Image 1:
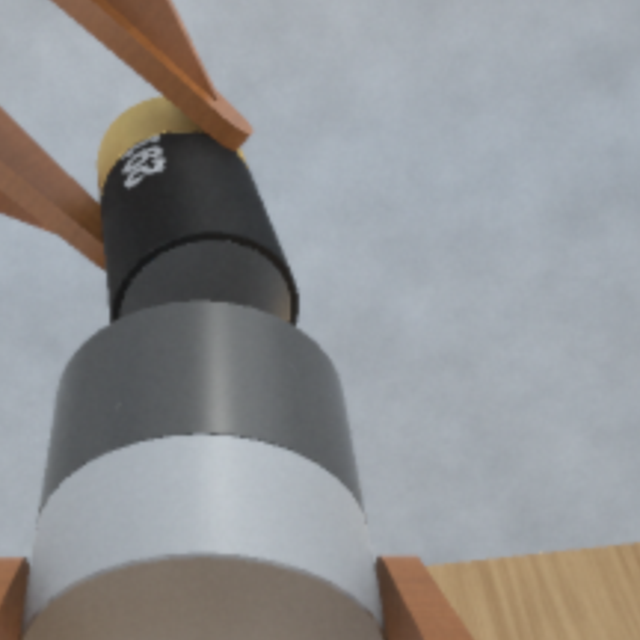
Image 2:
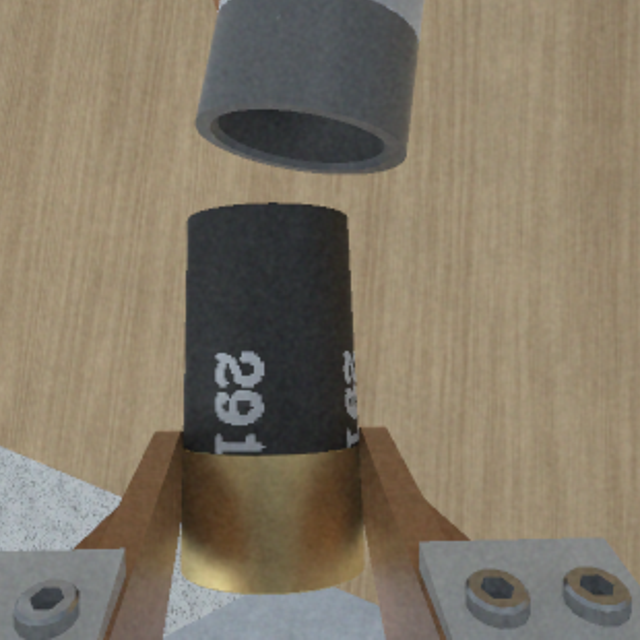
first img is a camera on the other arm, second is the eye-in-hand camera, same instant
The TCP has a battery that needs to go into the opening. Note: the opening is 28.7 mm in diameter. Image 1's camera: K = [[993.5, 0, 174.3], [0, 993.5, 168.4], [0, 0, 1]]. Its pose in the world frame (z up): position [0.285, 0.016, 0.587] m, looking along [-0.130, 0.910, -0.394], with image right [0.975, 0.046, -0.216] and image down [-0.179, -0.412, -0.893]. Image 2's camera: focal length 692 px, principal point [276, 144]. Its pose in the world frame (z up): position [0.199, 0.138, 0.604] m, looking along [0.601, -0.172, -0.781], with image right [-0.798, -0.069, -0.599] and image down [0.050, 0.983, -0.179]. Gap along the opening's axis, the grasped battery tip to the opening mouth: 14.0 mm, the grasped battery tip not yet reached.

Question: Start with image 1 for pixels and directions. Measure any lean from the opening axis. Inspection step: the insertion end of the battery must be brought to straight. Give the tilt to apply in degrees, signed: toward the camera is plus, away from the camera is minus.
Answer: -7.6°
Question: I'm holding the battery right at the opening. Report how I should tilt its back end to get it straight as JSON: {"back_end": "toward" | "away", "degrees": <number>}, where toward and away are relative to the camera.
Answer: {"back_end": "toward", "degrees": 7.6}
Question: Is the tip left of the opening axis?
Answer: No
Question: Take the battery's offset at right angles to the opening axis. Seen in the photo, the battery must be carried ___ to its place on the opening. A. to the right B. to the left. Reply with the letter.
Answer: B
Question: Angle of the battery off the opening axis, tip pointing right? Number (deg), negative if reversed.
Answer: 7.1
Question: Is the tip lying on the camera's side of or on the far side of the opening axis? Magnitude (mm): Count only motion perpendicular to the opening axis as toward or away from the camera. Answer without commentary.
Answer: Camera's side, 3.3 mm
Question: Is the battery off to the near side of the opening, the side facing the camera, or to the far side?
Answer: near
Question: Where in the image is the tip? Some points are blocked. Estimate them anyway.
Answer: [206, 316]
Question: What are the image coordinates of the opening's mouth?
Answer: [199, 410]
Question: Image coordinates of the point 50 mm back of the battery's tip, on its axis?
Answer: [168, 161]
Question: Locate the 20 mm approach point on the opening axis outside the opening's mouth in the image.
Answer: [198, 305]
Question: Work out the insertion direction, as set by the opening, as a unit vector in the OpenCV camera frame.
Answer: [-0.01, 0.55, -0.84]
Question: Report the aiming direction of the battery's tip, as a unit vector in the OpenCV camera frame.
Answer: [0.11, 0.43, -0.90]
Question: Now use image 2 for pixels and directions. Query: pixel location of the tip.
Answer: [267, 218]
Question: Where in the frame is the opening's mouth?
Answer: [299, 143]
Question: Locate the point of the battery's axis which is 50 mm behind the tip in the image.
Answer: [272, 567]
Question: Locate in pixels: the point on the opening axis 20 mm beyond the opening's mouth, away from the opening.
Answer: [280, 259]
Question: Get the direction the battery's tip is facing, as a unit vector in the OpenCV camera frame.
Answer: [-0.02, -0.95, 0.30]
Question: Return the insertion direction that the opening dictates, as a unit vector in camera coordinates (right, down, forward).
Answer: [0.16, -0.94, 0.29]
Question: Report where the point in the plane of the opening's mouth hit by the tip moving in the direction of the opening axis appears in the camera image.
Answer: [281, 137]
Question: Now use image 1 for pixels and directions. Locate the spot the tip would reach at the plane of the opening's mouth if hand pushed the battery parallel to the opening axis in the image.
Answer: [207, 391]
